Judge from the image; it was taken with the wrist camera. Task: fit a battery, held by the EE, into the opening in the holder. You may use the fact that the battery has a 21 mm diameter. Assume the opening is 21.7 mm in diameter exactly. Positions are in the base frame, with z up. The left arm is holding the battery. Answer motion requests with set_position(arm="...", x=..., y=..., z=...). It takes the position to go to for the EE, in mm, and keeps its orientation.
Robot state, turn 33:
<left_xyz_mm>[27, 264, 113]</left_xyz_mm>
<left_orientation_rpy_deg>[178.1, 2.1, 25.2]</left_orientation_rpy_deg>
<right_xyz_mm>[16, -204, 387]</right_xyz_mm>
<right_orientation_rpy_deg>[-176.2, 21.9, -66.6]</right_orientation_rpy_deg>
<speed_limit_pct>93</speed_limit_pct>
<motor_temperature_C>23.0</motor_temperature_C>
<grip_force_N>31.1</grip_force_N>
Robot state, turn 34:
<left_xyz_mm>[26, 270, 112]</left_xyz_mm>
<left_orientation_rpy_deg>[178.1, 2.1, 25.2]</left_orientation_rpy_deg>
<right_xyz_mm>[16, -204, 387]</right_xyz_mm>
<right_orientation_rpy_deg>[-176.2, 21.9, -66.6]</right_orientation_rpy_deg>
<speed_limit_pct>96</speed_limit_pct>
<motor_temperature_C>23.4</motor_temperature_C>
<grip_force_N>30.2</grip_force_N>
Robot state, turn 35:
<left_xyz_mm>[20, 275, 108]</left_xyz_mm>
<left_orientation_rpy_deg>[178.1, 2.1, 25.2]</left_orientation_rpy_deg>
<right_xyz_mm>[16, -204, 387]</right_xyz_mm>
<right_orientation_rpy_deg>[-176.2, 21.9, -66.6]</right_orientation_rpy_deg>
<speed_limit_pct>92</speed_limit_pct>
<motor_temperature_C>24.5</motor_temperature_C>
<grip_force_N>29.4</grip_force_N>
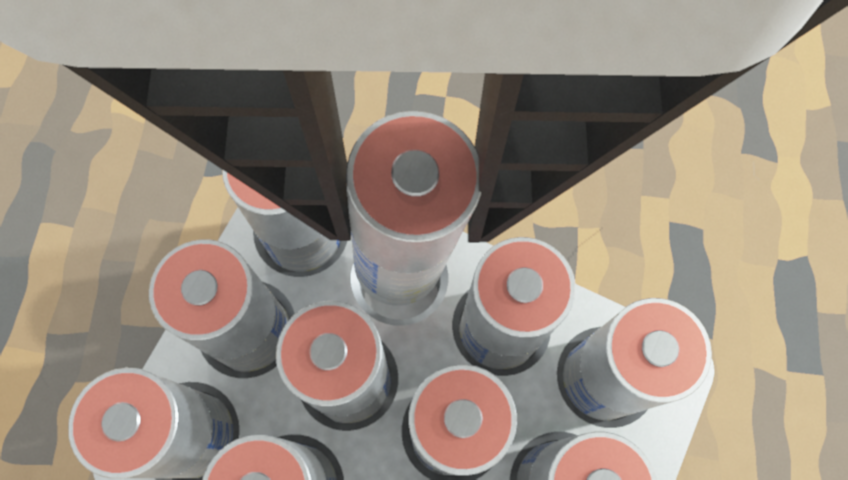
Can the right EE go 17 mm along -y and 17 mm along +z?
set_position(arm="right", x=16, y=-221, z=404)
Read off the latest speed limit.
92%
